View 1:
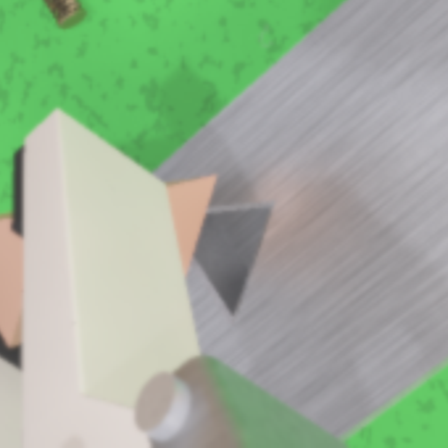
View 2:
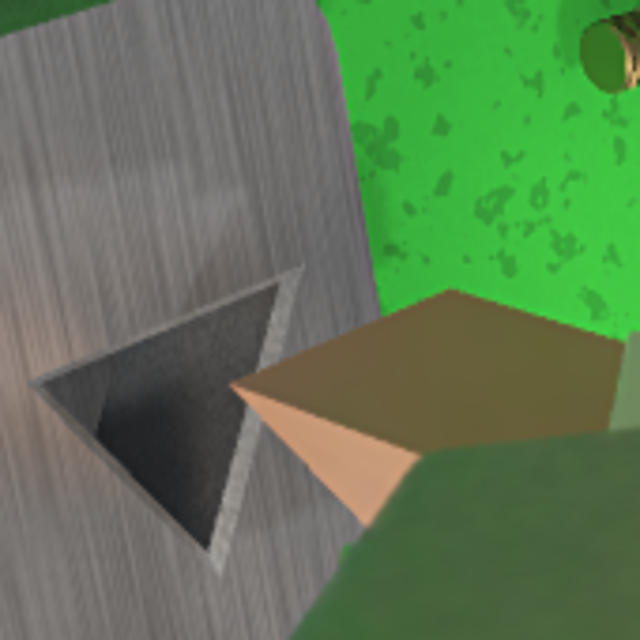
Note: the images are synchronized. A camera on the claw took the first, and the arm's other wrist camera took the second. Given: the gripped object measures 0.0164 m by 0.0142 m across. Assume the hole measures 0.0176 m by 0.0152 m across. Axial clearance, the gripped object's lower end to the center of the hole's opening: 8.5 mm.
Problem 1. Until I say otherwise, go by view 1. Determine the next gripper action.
Tilt the gripped object's rear end 3° toward the top of the picture, pivoting on its leading end. Move the gripped object 5.7 mm toward the bottom of the picture and 2.3 mm to the near side. Then push it straight in.
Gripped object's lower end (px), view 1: (173, 214)
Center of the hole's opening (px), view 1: (220, 247)
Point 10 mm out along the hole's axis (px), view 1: (189, 253)
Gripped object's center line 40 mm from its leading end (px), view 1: (26, 254)
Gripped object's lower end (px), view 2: (356, 404)
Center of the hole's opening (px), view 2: (187, 408)
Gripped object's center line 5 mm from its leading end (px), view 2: (405, 422)
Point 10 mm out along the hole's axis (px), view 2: (290, 441)
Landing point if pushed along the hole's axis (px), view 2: (269, 378)
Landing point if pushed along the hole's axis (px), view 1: (199, 210)

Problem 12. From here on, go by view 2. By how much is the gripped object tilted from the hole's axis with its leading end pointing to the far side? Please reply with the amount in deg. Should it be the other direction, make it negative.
3

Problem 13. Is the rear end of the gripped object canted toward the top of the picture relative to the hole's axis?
No

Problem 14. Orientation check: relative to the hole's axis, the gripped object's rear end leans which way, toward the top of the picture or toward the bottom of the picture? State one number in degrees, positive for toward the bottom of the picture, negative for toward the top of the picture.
2
